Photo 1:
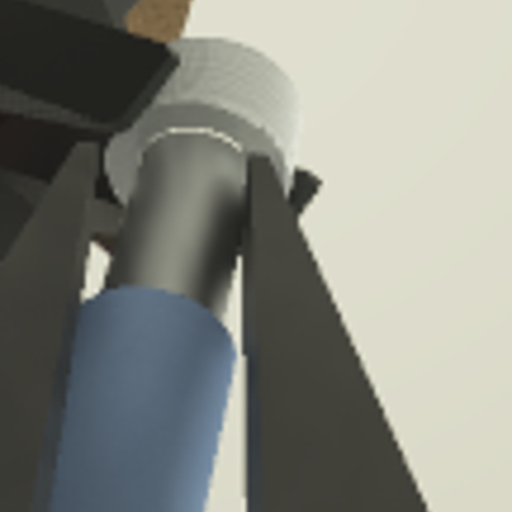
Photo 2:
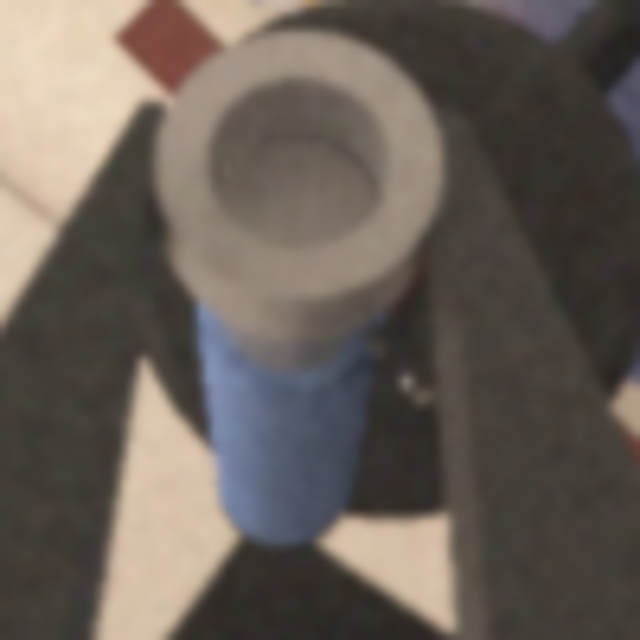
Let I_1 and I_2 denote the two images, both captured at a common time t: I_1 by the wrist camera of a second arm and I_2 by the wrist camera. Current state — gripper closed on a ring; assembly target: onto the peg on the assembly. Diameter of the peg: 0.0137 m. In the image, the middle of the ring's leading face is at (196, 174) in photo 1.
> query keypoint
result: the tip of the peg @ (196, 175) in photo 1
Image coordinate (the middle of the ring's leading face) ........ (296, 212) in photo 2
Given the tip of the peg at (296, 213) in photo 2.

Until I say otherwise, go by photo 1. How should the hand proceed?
It's lined up and straight, so guide it straight on.
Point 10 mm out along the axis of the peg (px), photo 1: (209, 122)
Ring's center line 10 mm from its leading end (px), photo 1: (209, 121)
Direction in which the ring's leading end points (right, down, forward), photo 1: [-0.19, 0.50, -0.84]
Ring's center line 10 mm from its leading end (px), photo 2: (298, 171)
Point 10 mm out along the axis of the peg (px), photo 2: (298, 172)
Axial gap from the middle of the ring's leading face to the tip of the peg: 0.1 mm
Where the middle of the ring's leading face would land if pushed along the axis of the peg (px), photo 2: (296, 213)
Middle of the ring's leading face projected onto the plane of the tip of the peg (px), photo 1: (196, 175)
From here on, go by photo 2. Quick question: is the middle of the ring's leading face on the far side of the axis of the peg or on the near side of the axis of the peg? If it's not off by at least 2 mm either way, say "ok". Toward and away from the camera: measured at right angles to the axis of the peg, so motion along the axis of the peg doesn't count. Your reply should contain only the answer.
ok
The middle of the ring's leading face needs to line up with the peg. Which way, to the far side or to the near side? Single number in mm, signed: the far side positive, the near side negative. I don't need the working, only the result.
0.0
